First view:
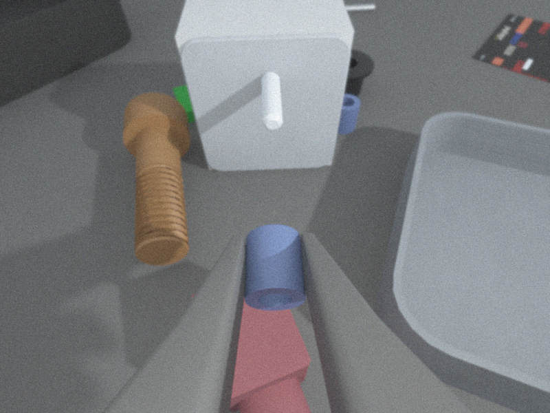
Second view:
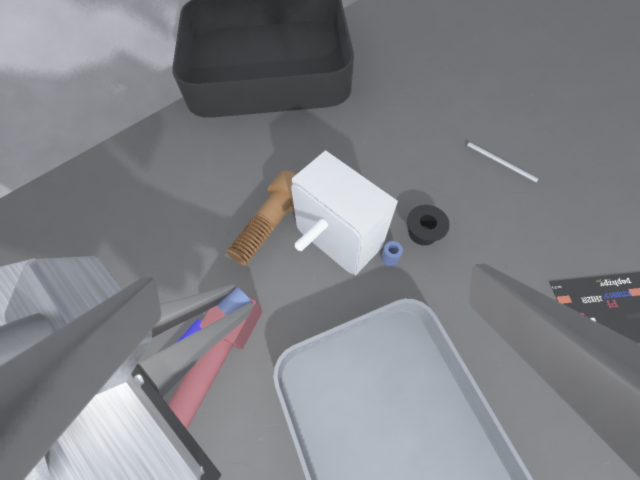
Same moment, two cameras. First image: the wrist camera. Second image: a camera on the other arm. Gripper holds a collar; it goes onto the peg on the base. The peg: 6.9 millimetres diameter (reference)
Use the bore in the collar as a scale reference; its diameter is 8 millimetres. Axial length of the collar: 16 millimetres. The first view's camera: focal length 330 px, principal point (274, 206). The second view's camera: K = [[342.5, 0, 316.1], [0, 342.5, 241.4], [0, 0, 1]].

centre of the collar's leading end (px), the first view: (273, 238)
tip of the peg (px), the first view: (272, 124)
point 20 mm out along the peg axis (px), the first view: (274, 167)
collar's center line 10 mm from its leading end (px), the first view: (274, 274)
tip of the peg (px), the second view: (297, 248)
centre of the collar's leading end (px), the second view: (245, 294)
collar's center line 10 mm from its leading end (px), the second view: (233, 306)
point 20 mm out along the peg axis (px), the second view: (275, 268)
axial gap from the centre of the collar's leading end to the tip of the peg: 44.5 mm
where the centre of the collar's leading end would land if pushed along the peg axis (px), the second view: (295, 247)
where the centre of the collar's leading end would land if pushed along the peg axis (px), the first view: (269, 127)
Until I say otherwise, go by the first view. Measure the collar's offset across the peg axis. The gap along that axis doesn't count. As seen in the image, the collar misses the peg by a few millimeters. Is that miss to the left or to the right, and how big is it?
To the left, 1.2 mm
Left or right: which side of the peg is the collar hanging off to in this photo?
left
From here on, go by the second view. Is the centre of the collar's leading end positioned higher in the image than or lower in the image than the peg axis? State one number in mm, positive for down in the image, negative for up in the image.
-0.8
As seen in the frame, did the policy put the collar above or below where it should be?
Above
